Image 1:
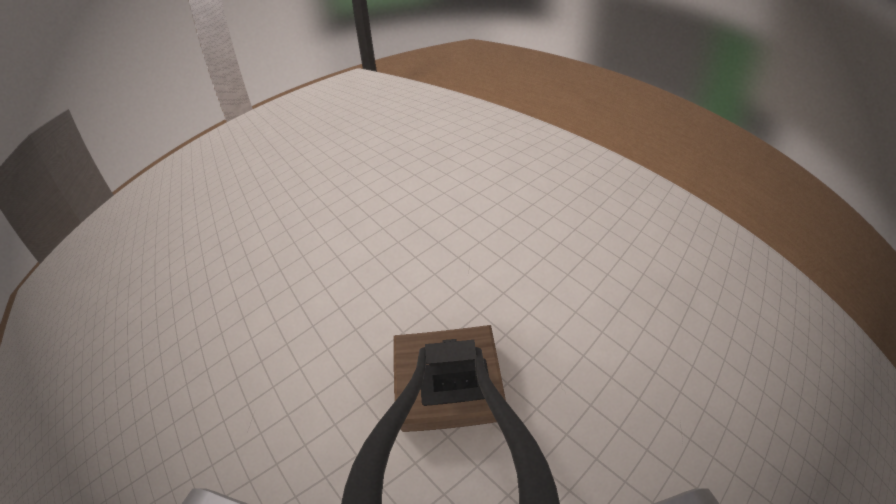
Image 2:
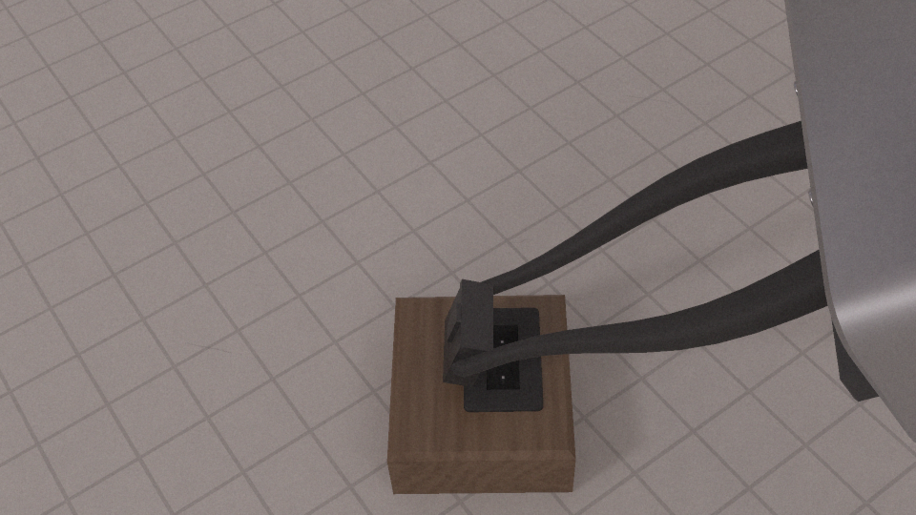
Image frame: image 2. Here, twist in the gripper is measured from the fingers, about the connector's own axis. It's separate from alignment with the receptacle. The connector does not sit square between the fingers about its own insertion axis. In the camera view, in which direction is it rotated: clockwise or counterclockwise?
Counterclockwise
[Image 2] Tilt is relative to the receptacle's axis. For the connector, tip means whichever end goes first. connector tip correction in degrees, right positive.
18
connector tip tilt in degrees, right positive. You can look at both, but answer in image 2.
-18
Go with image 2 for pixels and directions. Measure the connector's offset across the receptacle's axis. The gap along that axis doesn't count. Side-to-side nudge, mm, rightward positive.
12.6 mm
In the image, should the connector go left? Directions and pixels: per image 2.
No
